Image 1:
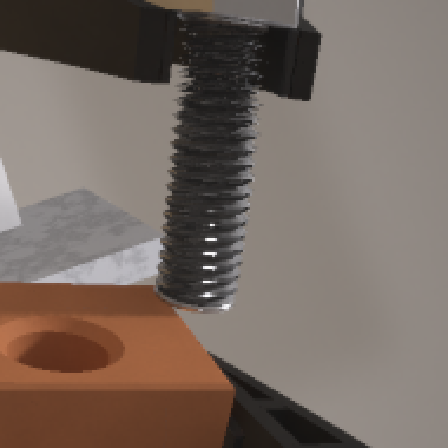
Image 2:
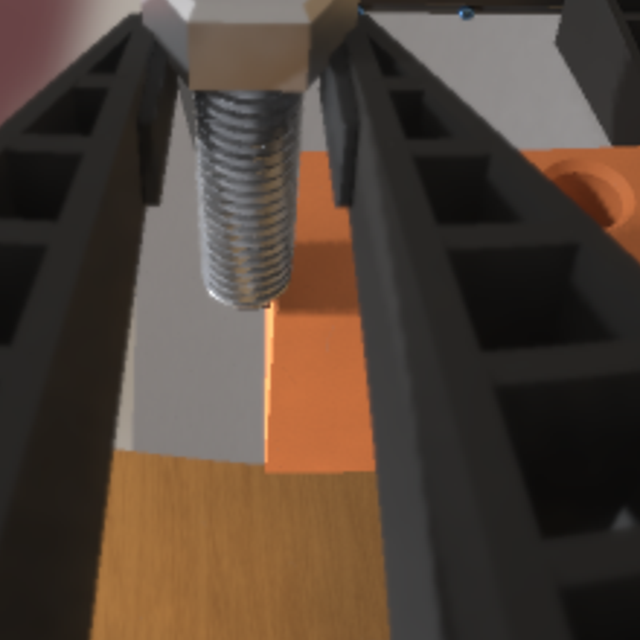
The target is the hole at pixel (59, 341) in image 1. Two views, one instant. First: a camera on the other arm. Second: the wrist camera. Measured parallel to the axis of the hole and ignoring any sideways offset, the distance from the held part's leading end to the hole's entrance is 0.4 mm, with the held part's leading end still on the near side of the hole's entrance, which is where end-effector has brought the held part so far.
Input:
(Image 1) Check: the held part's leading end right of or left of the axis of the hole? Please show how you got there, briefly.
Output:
Tip at (194, 298), hole at (59, 341)
Gap along the axis ≈ 0.4 mm
Pushed straight in, it lands at (193, 300)
Its miss has a component of 126.9 px right
Scale that way ≈ 5.82 px/mm
Offset = 126.9 / 5.82 = 21.8 mm
Answer: Right
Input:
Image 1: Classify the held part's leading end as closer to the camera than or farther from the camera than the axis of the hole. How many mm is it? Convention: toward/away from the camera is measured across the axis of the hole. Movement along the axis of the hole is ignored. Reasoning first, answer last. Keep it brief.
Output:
Image 1: tip at (194, 298), hole at (59, 341)
Image 2: tip at (246, 274), hole at (399, 198)
Let g be the gap along the axis, d the offset away from image 1's camera, and s the offset to the right in image 1
s ≈ 21.8 mm
In image 1 it looks 10.5 mm out along the axis: 0.91 g + 0.41 d - 0.05 s = 10.5
In image 2 it looks -17.7 mm out along the axis: 0.71 g - 0.71 d + 0.05 s = -17.7
Solving: g = 0.6 mm, d = 27.0 mm
Answer: 27.0 mm farther
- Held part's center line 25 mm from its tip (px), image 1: (212, 166)
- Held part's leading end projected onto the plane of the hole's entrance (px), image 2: (246, 276)
